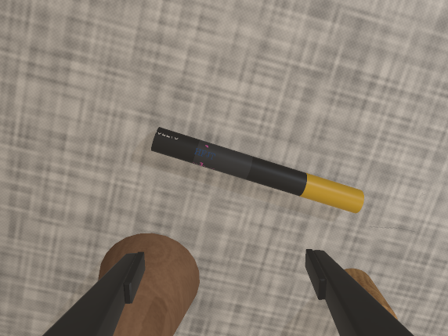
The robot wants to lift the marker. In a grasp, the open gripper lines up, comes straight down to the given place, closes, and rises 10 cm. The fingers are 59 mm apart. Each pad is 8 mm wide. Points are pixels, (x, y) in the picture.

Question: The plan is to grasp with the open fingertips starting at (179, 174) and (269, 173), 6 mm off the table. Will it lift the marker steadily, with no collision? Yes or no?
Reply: No
